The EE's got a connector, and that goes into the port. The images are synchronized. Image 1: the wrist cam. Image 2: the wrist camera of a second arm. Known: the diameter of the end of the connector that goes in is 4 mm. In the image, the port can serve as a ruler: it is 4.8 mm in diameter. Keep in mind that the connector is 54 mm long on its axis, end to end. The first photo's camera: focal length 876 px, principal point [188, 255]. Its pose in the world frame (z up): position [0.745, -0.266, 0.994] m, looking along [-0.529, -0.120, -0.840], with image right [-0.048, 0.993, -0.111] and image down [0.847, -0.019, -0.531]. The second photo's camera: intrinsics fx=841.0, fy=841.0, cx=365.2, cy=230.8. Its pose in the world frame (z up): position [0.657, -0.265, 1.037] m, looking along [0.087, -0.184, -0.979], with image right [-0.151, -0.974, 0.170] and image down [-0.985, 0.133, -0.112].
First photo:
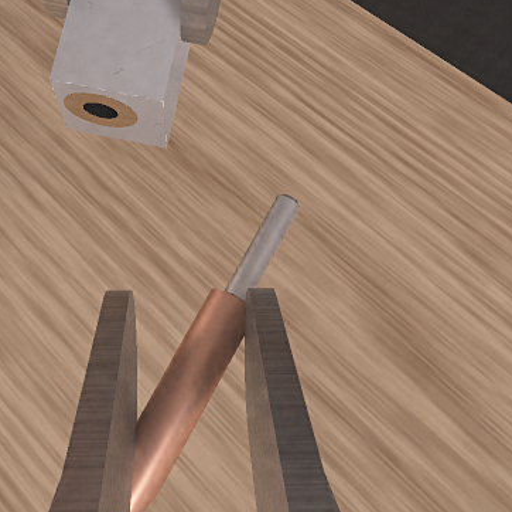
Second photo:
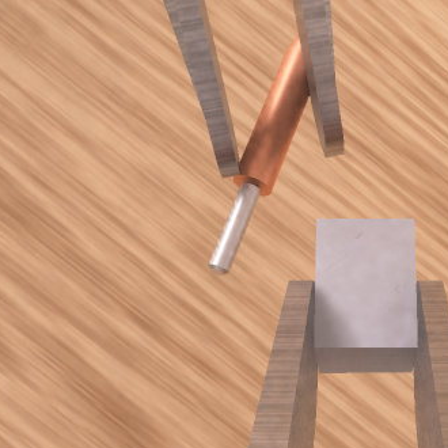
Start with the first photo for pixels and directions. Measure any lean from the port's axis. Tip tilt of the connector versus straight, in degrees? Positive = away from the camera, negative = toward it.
-2°
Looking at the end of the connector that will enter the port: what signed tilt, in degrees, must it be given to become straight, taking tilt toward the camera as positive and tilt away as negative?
-2°
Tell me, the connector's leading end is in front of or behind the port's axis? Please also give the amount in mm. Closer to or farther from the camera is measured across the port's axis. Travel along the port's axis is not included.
16.8 mm behind
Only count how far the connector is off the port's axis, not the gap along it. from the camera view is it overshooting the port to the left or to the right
to the right
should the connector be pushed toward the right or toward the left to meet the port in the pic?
toward the left
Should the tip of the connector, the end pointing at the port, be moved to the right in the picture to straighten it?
No
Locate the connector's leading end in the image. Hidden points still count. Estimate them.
[290, 199]
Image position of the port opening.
[100, 110]
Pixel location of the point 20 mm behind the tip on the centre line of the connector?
[227, 313]
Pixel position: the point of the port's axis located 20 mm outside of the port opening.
[64, 253]
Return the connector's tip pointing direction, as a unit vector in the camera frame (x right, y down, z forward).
[0.49, -0.85, 0.21]
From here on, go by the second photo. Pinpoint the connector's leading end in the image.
[217, 272]
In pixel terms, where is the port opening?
[373, 235]
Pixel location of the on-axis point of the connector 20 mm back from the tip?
[255, 176]
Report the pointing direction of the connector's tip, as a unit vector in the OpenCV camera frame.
[-0.30, 0.88, -0.38]
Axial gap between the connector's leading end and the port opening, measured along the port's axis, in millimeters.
0.6 mm
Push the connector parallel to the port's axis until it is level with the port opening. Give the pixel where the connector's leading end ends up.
[217, 275]
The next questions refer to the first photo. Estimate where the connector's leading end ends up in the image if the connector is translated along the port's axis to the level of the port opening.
[290, 195]
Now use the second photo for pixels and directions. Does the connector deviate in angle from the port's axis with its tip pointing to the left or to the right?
Left
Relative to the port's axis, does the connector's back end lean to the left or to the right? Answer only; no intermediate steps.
Right
